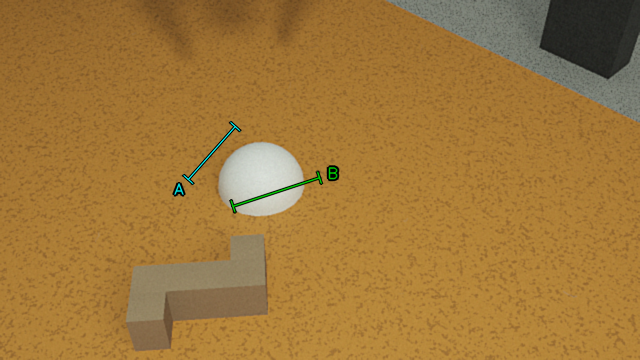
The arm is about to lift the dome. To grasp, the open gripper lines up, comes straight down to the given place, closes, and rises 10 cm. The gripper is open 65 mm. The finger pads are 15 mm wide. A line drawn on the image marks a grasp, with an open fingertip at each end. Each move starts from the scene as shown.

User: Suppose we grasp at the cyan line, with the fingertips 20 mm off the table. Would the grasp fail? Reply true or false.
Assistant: true

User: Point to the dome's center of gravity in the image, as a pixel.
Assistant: (260, 173)

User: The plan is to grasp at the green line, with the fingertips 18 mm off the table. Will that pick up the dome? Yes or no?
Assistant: No
